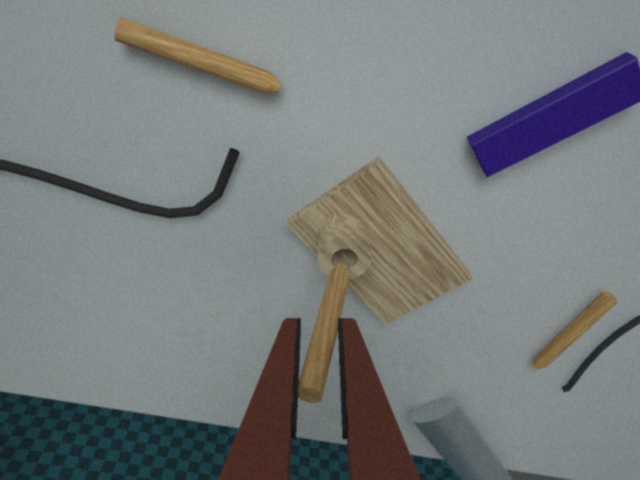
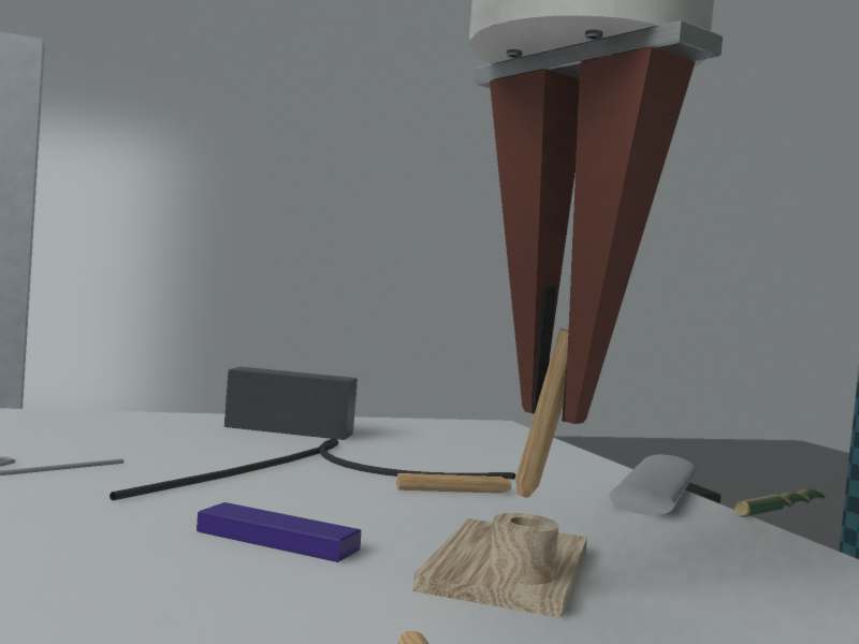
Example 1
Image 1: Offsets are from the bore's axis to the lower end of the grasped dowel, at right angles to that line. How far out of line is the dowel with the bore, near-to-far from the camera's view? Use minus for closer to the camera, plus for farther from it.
-3.8 mm
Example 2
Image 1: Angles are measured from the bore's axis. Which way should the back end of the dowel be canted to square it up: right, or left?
It should be canted right.
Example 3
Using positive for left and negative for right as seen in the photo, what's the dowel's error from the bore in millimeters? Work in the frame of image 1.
+1.3 mm
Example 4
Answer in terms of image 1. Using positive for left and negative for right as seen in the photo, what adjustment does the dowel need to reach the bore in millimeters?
-1.3 mm
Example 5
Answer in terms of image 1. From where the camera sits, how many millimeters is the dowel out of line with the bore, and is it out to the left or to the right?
1.3 mm, to the left
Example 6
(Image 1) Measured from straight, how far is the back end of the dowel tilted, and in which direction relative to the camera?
2.8°, away from the camera
